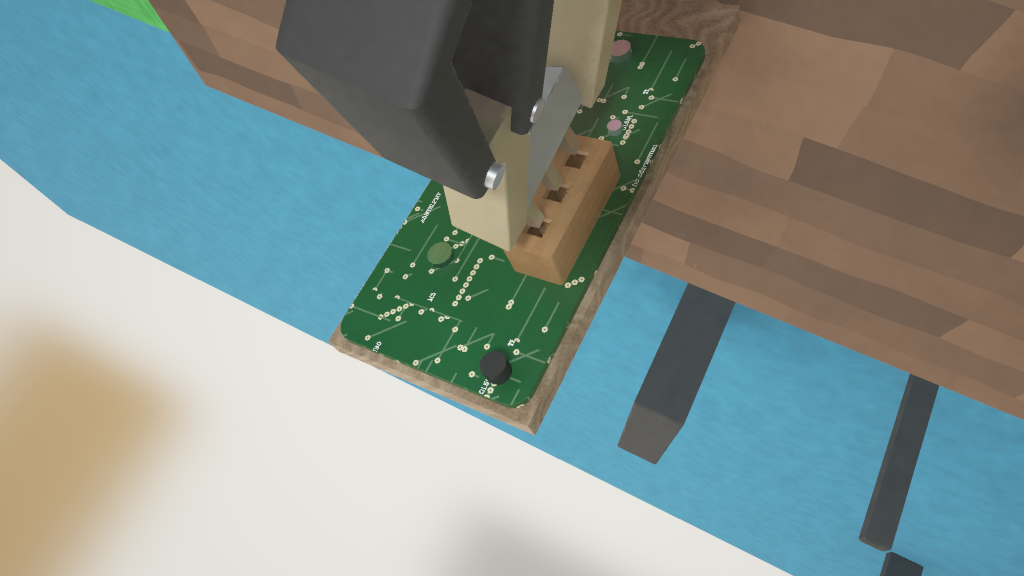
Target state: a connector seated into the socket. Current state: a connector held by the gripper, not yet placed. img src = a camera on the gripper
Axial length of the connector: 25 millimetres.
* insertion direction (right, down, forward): [0.29, 0.50, 0.82]
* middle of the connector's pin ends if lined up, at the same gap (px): (552, 182)

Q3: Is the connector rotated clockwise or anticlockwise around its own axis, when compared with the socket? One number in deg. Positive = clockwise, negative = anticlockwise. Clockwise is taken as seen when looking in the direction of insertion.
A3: 0

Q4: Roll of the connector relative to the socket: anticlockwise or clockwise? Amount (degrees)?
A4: 0 degrees

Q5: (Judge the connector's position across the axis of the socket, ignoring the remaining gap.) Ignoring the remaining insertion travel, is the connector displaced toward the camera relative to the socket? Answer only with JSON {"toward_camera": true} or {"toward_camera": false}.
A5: {"toward_camera": true}

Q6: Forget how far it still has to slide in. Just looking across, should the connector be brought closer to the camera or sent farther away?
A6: farther away
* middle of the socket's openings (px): (556, 191)
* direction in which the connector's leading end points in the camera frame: [0.46, 0.48, 0.75]
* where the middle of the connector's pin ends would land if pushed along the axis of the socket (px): (558, 194)
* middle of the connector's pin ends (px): (555, 184)

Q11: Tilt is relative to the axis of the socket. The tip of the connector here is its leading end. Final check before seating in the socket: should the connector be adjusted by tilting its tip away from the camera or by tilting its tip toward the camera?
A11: It should be adjusted by tilting its tip 4° away from the camera.

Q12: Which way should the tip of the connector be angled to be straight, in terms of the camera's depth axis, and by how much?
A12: Away from the camera, 4°
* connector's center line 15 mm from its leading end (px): (530, 150)
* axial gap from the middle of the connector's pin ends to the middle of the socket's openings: 4.1 mm

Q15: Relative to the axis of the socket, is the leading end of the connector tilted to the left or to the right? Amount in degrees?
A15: right, 10 degrees

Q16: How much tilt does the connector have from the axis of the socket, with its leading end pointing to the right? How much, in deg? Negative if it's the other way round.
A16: 10
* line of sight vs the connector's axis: 46 degrees
